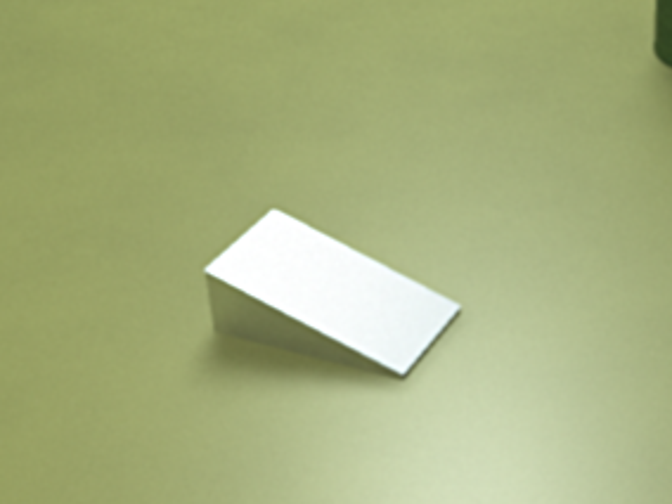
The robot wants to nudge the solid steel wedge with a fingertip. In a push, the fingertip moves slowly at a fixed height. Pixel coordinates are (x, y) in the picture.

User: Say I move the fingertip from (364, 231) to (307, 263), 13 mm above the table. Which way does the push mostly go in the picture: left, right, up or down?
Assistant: left

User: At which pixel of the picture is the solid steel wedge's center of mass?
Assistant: (311, 295)

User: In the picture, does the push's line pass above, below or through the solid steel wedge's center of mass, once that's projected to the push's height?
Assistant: Above it

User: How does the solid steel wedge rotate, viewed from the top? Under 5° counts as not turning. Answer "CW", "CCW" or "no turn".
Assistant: CCW
